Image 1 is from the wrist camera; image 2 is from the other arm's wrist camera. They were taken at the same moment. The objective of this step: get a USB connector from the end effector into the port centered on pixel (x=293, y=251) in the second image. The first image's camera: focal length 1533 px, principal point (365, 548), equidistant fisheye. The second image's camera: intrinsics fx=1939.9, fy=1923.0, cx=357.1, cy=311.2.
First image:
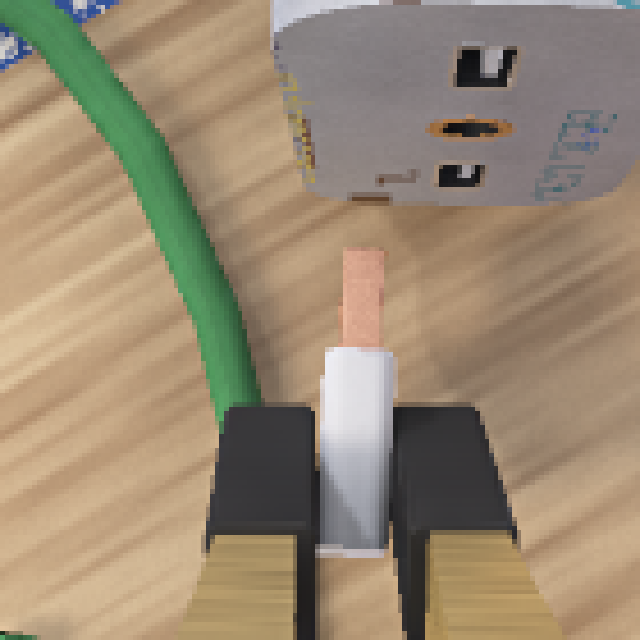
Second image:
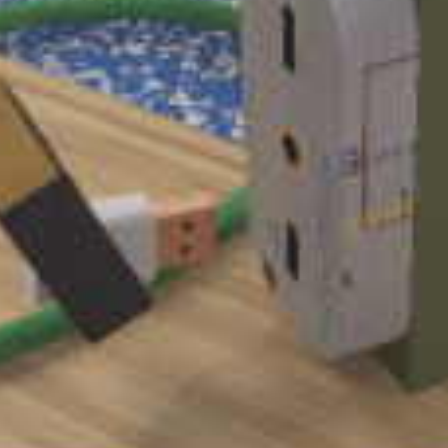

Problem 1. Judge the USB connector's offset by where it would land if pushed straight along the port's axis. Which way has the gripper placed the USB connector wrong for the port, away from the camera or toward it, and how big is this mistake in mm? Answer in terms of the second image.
Away from the camera, 7.3 mm.
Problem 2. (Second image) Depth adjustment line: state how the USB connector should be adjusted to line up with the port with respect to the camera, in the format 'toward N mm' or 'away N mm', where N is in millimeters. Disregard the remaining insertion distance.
toward 7.3 mm
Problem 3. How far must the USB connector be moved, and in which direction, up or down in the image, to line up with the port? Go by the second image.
8.9 mm down
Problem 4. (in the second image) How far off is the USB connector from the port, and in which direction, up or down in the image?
8.9 mm up
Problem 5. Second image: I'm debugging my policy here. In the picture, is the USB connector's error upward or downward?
Upward
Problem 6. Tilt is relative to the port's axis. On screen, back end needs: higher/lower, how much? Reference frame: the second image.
Lower, 5°
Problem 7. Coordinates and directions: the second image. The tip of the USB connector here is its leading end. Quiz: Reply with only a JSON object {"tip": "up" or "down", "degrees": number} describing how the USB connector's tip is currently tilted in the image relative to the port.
{"tip": "down", "degrees": 5}
